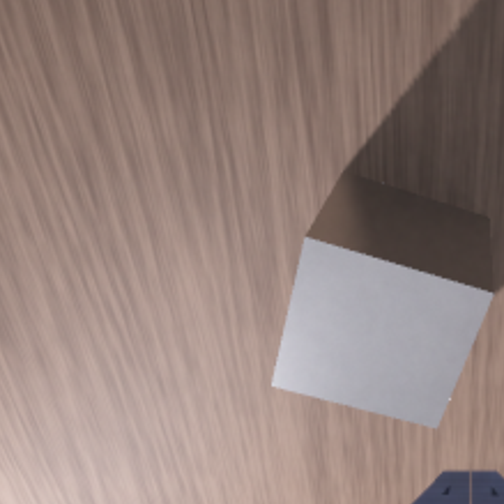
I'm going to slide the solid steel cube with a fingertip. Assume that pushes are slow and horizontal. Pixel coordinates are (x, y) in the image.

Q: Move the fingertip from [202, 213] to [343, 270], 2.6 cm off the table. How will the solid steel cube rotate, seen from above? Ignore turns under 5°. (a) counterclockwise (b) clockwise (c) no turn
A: c
